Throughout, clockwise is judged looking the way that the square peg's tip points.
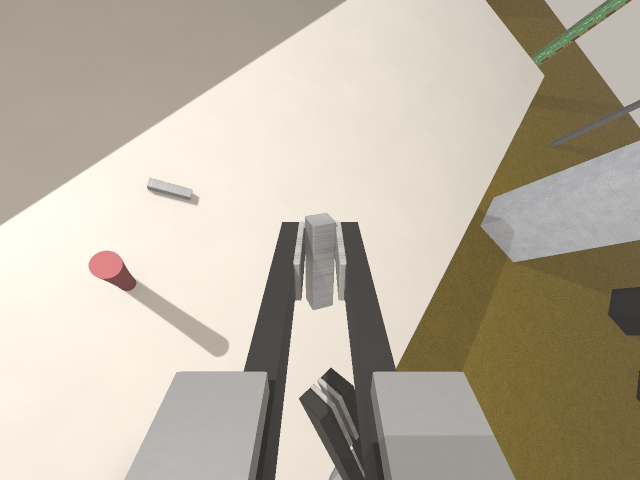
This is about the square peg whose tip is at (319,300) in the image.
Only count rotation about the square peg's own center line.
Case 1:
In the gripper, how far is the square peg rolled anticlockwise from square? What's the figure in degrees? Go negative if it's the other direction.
+22
